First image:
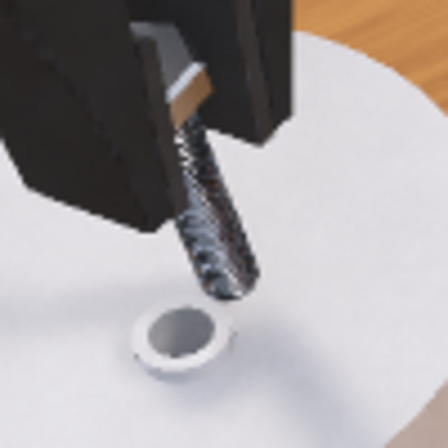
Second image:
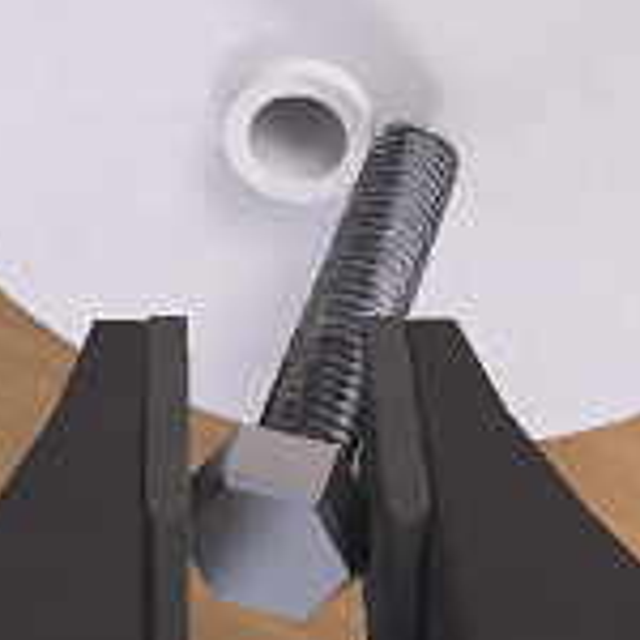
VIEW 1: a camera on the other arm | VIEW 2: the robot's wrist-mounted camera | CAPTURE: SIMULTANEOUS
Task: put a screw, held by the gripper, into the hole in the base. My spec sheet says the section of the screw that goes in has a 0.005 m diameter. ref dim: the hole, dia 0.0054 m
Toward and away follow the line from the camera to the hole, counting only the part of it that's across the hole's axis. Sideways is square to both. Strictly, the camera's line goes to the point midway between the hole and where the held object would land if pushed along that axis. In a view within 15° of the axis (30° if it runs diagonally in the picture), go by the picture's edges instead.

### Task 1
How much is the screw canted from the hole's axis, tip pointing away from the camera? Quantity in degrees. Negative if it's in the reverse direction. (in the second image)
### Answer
-6
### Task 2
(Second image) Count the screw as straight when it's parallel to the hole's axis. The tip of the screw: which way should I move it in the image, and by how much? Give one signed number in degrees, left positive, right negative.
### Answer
9°
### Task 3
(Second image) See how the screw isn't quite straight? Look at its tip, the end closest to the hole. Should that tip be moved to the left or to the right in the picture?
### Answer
Left
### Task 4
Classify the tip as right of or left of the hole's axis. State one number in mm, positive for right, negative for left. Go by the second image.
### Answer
+6.3
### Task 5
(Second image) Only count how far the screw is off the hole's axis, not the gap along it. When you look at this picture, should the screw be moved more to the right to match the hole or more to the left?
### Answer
left
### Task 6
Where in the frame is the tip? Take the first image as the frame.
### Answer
(230, 277)
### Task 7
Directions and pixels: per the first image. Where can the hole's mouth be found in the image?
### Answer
(181, 332)
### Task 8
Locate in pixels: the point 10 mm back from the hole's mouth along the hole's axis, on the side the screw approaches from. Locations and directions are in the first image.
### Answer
(155, 248)
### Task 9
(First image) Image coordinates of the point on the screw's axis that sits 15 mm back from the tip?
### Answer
(187, 175)
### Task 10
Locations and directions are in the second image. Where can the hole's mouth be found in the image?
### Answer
(297, 138)
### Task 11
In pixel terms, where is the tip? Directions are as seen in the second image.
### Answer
(415, 156)
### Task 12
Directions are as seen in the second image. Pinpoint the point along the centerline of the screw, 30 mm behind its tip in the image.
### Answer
(265, 552)
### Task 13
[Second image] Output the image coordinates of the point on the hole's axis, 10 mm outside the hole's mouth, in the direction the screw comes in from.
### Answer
(278, 243)
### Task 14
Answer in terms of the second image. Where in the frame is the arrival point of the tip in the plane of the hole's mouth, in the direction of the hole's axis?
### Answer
(416, 151)
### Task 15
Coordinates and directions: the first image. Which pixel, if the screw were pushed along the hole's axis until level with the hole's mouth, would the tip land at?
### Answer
(231, 282)
